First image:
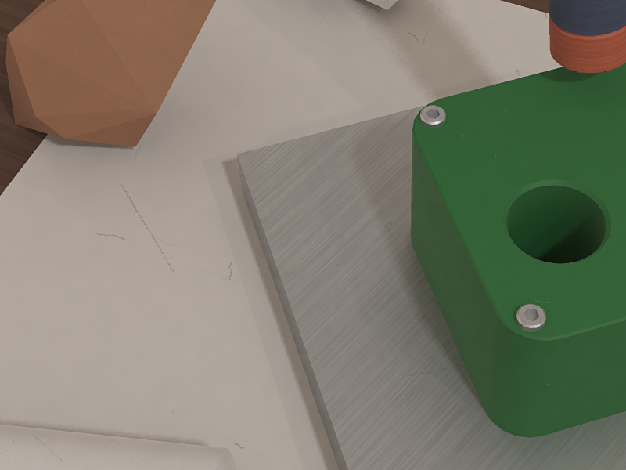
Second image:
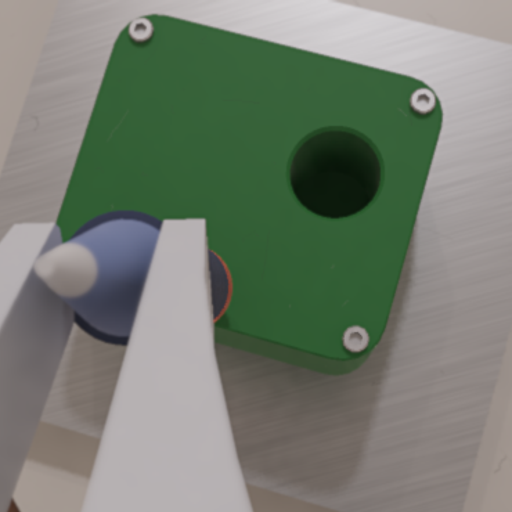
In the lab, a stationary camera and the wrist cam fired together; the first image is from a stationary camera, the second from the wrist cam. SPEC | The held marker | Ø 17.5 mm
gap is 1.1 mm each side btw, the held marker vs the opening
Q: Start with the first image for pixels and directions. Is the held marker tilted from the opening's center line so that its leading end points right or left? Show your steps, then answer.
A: Leading end at (591, 50)
10 mm back along its center line: (592, 12)
If it were straight, that would be at (597, 15)
The difference has a component of 5.9 px left
At about 4.94 px/mm, that's 5.9 / 4.94 = 1.2 mm
Its back end leans asin(1.2 / 10) = 7° that way, so its leading end points right
=> Right
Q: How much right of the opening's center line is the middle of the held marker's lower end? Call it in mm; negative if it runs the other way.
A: 1.4
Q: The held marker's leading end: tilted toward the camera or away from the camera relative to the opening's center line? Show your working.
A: If it were straight, the held marker would be seen about 46° from end-on
It's seen about 52° from end-on
Its back end leans 52 - 46 = 6° away from the camera, so its leading end points toward the camera
=> Toward
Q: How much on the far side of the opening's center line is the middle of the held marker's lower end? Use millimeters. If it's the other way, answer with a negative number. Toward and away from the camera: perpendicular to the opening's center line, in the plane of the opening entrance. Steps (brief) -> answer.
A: The first image: leading end at (591, 50), opening at (556, 221)
The second image: leading end at (190, 287), opening at (335, 173)
Let g be the gap along the axis, d the offset away from the first image's camera, and s the offset to the right in the first image
s ≈ 1.4 mm
In the first image it looks 36.7 mm out along the axis: 0.62 g + 0.78 d = 36.7
In the second image it looks -25.9 mm out along the axis: 0.3 g - 0.73 d + 0.61 s = -25.9
Solving: g = 8.6 mm, d = 40.2 mm
=> 40.2
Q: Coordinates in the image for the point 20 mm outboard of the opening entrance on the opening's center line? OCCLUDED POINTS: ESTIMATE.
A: (567, 155)
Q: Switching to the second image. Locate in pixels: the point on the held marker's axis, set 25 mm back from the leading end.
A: (173, 285)
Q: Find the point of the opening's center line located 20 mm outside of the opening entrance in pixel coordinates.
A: (338, 141)
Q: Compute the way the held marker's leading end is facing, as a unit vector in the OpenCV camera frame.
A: [0.07, -0.03, 1.00]
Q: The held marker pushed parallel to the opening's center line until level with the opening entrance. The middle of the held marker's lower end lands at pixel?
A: (195, 294)
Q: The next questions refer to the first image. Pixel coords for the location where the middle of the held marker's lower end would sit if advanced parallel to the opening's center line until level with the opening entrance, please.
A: (587, 78)
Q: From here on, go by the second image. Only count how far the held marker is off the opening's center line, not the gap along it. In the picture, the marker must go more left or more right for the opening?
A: More right
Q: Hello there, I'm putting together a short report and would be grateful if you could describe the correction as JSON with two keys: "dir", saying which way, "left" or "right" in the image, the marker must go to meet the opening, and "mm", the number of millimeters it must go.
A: {"dir": "right", "mm": 30.4}
